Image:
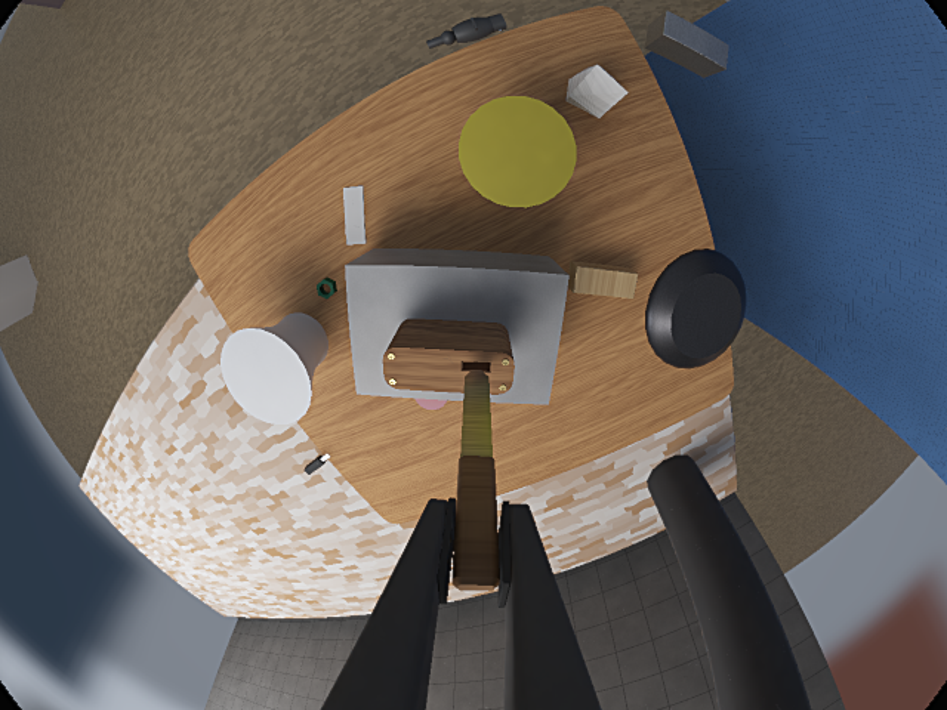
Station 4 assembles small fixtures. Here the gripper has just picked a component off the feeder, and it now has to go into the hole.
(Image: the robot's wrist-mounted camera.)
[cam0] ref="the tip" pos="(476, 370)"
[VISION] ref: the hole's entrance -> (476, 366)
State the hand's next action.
Tilt the component's back end 4° toward the camera, pivoting on its tip. Move the component 1.5 mm toward the camera. Then slide it straight in.
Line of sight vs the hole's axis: 28°
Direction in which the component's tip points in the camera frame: [0.01, -0.49, 0.87]
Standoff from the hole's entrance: 2.0 mm
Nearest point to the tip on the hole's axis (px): (476, 368)
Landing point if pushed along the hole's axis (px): (476, 369)
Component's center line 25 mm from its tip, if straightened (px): (476, 394)
